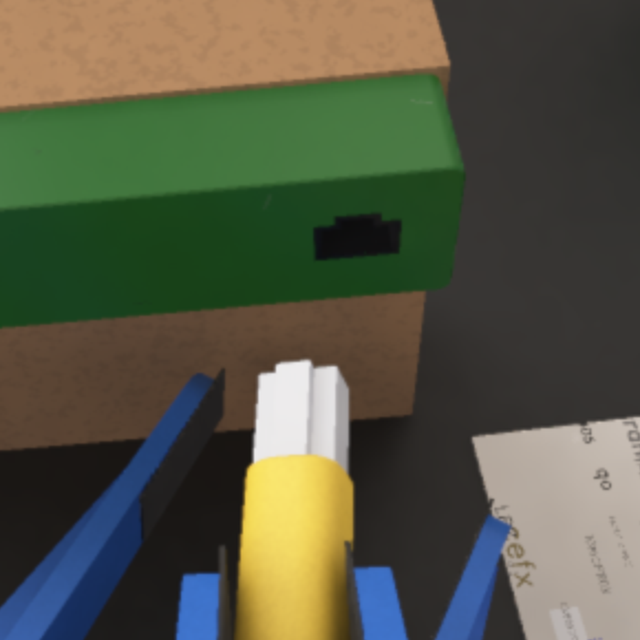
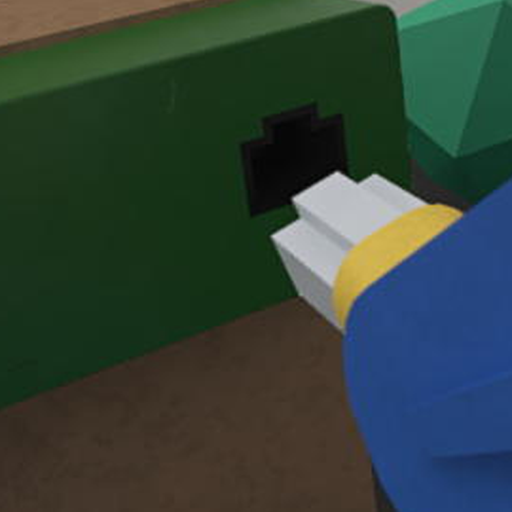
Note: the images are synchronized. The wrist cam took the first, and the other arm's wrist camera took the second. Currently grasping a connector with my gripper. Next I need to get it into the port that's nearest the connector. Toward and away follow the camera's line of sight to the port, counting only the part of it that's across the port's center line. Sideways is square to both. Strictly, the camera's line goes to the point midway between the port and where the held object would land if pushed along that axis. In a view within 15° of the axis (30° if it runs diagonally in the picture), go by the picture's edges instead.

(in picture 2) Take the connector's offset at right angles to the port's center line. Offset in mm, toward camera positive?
11 mm

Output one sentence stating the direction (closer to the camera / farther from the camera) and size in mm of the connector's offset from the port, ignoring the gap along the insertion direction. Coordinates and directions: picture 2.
The connector is 11 mm closer to the camera.

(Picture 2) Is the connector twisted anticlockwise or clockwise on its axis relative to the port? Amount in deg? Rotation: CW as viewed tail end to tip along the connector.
anticlockwise, 17°

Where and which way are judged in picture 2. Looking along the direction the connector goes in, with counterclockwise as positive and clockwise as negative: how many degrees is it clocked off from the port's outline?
17°

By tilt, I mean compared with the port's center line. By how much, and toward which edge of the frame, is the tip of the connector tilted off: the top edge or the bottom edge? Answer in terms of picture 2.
5° toward the top edge

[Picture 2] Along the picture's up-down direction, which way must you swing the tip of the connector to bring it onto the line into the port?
Downward

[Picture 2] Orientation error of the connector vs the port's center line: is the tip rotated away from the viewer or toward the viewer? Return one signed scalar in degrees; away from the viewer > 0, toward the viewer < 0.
7

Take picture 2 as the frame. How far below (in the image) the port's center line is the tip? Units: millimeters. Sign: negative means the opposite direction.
5

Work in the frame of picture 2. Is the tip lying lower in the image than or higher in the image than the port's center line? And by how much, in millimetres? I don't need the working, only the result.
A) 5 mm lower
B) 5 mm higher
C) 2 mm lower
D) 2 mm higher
A

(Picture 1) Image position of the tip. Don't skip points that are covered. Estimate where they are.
[304, 380]

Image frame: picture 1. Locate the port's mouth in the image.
[357, 240]

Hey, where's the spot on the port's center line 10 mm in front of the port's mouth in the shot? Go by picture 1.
[366, 291]

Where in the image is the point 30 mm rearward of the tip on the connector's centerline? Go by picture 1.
[295, 584]

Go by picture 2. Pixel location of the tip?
[335, 232]

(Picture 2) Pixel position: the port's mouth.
[296, 164]

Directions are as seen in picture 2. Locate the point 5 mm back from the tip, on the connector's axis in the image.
[358, 249]

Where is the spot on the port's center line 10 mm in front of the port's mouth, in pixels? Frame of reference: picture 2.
[343, 184]

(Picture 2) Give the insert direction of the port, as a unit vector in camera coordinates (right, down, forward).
[-0.51, -0.20, 0.83]

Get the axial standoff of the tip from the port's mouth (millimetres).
27 mm

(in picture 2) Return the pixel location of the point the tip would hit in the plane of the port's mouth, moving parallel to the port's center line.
[206, 169]

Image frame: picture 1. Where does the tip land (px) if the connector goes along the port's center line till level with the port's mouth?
[285, 236]
